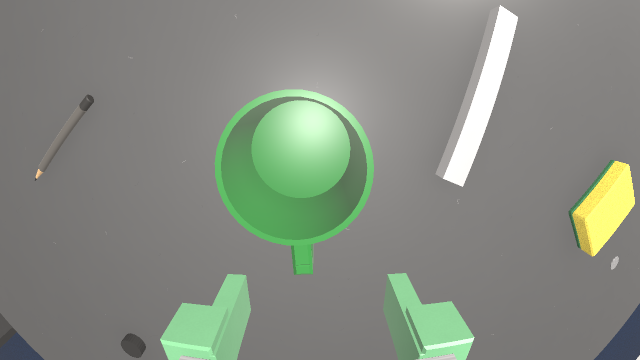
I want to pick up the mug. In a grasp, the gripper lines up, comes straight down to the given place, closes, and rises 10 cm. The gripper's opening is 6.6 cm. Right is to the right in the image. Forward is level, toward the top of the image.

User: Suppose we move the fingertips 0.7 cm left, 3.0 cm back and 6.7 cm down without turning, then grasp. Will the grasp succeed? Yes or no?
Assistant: No

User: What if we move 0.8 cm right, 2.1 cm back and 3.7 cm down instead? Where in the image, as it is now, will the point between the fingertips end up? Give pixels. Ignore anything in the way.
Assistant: [329, 286]

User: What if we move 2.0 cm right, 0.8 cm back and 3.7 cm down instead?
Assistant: [350, 269]
